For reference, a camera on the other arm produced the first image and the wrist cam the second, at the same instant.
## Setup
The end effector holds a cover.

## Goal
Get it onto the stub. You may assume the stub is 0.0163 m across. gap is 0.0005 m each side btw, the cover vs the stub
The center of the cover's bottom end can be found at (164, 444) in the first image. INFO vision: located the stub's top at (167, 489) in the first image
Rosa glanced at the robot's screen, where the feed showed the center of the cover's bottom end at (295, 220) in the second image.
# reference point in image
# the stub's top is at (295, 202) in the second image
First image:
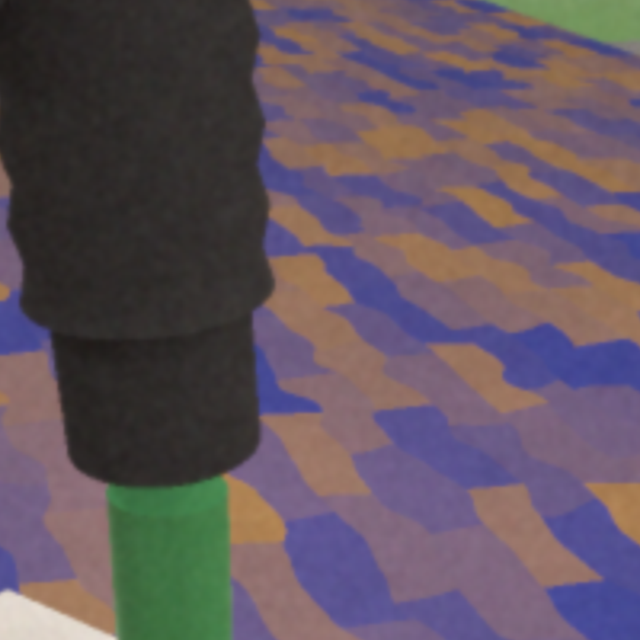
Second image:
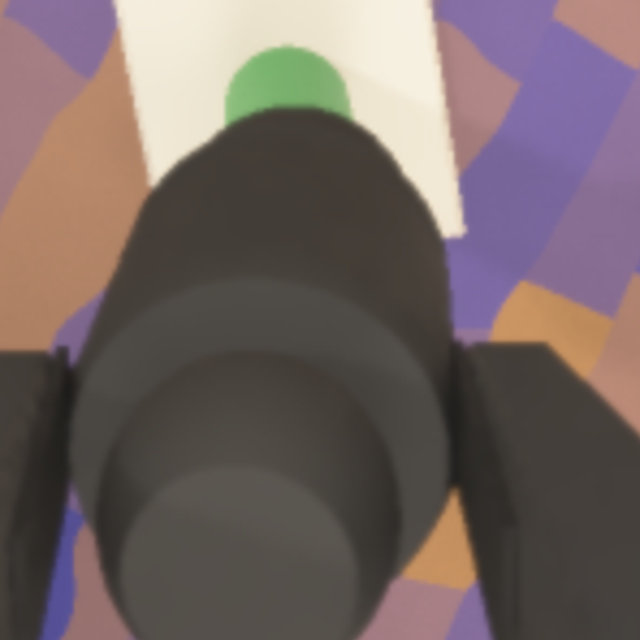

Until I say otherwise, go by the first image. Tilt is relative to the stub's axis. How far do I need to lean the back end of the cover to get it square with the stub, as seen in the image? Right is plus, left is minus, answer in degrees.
3.3°

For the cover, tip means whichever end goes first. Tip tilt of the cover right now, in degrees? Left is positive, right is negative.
-3.3°

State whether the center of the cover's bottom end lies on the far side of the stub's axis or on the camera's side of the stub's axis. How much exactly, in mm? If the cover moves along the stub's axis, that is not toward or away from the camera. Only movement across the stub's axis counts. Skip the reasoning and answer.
0.0 mm

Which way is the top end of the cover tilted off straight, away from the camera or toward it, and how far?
Toward the camera, 2.1 degrees

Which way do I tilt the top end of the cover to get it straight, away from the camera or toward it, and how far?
Away from the camera, 2.1 degrees
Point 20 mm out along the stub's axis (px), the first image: (160, 345)
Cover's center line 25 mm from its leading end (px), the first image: (144, 258)
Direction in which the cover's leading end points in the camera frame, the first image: [0.04, 0.83, 0.55]
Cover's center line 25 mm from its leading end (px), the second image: (283, 294)
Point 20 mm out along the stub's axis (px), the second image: (299, 258)
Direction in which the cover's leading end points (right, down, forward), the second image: [0.06, -0.28, 0.96]
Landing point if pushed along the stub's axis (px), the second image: (294, 202)
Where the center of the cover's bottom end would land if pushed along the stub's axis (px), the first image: (167, 489)
